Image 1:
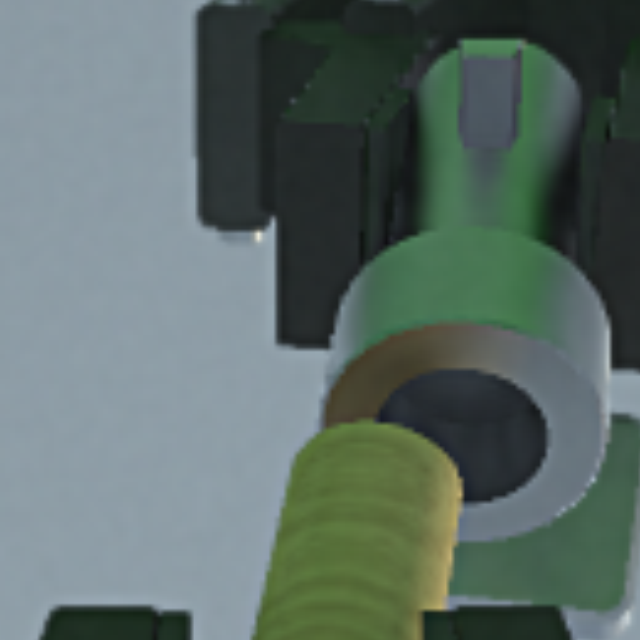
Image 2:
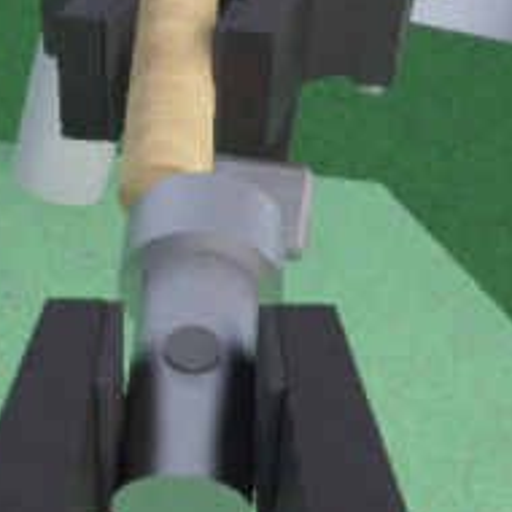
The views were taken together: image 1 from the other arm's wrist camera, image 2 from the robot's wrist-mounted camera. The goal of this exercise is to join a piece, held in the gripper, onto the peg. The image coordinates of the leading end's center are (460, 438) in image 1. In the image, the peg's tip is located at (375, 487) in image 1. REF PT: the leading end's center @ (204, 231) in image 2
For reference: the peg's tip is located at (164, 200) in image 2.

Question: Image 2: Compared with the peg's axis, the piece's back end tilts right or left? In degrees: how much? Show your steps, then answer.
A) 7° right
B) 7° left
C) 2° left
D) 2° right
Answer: Leading end at (204, 231)
30 mm back along its center line: (189, 422)
If it were straight, that would be at (197, 431)
The difference has a component of 9.0 px left
At about 9.05 px/mm, that's 9.0 / 9.05 = 1.0 mm
Its back end leans asin(1.0 / 30) = 2° that way, so its leading end points right
So: C
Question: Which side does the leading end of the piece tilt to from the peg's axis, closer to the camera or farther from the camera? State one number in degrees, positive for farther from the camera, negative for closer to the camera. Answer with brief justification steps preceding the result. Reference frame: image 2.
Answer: If it were straight, the piece would be seen about 47° from end-on
It's seen about 44° from end-on
Its back end leans 47 - 44 = 3° closer to the camera, so its leading end points farther from the camera
So: 3
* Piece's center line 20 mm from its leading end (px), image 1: (480, 269)
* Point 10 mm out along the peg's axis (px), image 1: (393, 390)
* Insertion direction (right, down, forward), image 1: [-0.16, 0.80, -0.58]
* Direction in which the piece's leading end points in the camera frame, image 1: [-0.13, 0.77, -0.63]
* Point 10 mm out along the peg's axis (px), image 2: (159, 258)
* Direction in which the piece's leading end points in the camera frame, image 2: [0.06, -0.80, 0.60]
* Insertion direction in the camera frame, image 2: [0.03, -0.83, 0.55]
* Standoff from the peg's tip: 4.6 mm
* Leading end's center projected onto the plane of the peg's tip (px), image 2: (205, 205)
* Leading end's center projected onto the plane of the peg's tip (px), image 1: (453, 484)
